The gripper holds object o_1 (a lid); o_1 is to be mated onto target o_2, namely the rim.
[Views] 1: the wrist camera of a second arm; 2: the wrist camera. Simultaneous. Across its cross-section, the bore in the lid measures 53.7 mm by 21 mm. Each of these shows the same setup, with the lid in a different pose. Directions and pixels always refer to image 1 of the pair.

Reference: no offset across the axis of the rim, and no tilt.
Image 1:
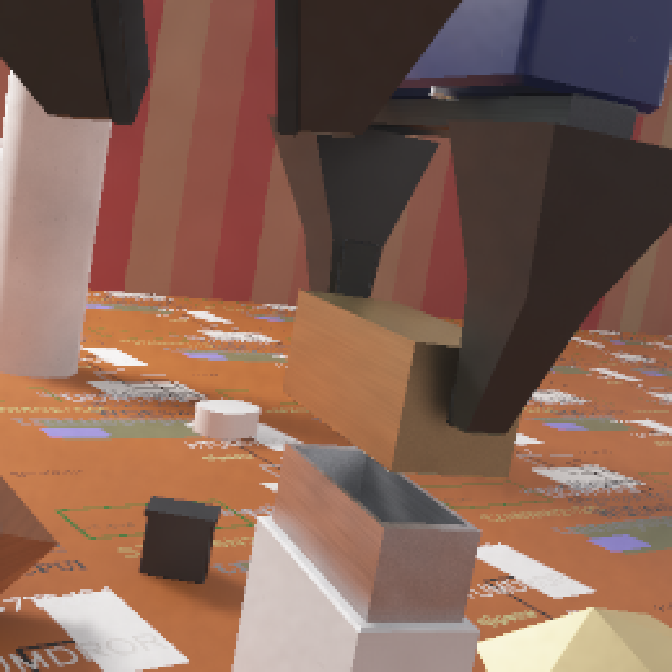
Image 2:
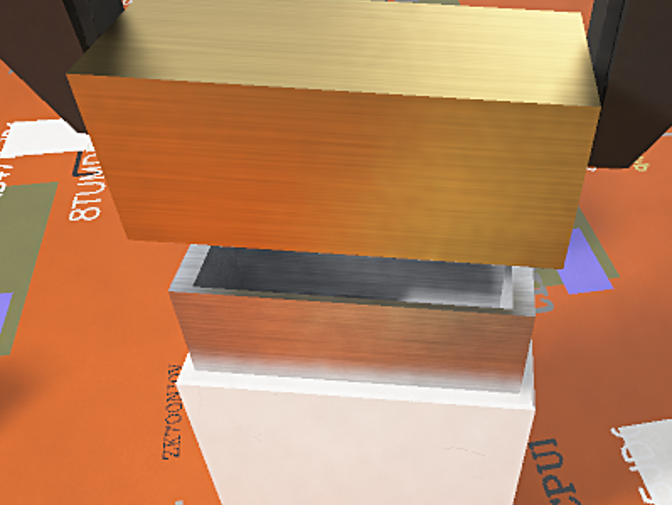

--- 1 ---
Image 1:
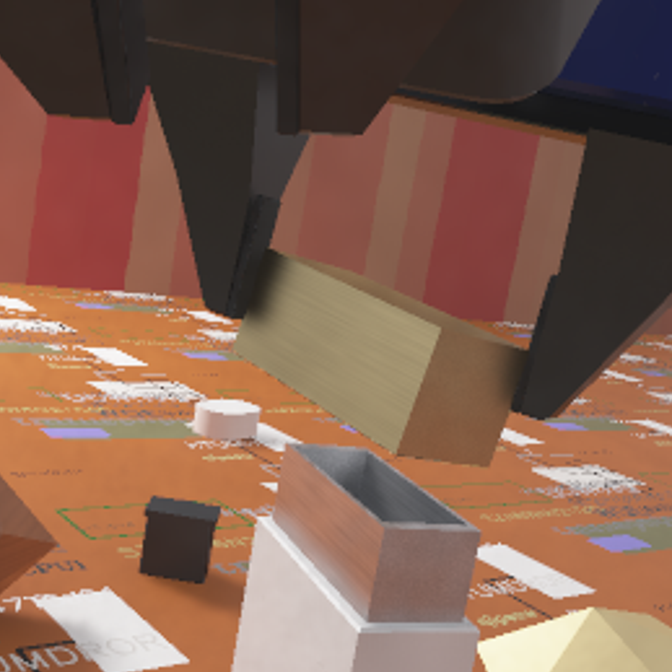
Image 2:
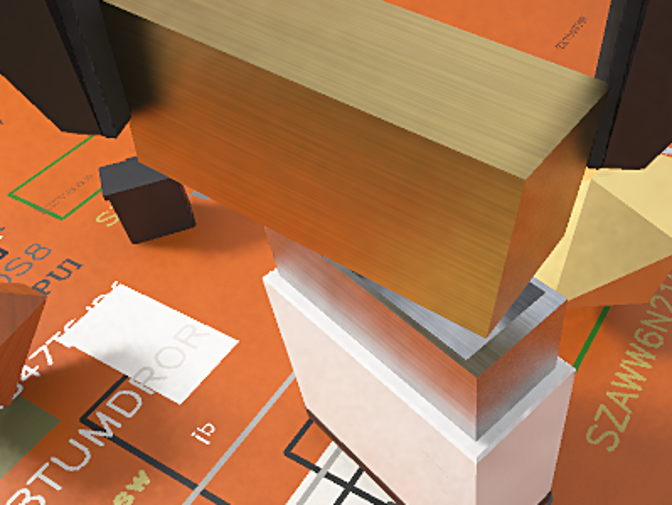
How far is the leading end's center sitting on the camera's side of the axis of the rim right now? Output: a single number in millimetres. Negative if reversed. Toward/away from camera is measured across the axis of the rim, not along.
+3.2
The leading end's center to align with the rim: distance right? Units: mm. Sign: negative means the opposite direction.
+7.3
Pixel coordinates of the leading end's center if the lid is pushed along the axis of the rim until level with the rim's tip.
[337, 480]
